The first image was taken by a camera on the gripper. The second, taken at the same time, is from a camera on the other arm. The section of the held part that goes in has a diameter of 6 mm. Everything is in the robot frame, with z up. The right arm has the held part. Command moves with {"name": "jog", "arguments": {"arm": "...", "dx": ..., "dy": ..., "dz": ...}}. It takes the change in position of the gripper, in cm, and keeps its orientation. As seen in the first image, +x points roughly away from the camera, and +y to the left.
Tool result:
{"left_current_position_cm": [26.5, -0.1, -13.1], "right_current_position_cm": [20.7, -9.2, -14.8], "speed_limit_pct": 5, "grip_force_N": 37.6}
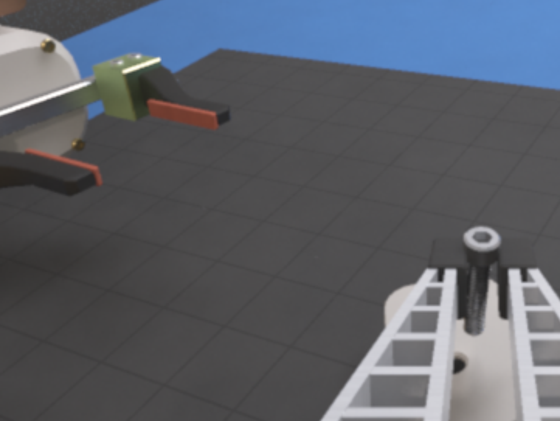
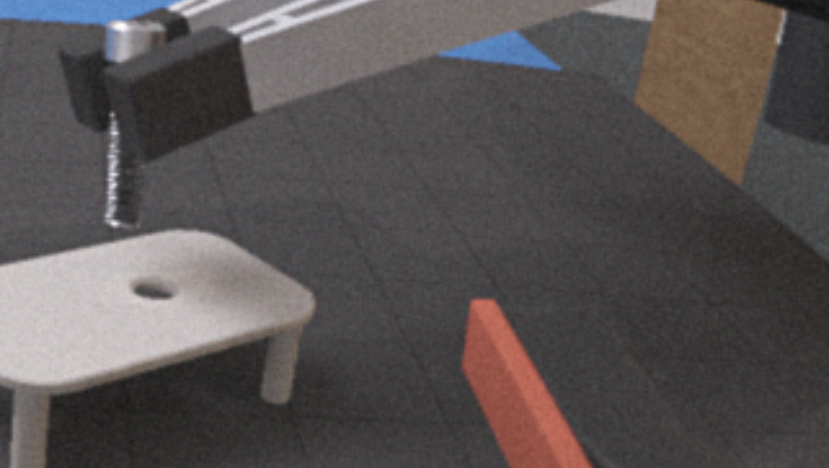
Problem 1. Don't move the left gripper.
{"name": "jog", "arguments": {"arm": "left", "dx": 0.0, "dy": 0.0, "dz": 0.0}}
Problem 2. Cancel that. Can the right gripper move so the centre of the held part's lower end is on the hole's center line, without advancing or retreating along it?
{"name": "jog", "arguments": {"arm": "right", "dx": -0.2, "dy": 0.7, "dz": 0.0}}
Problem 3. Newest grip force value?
37.6 N
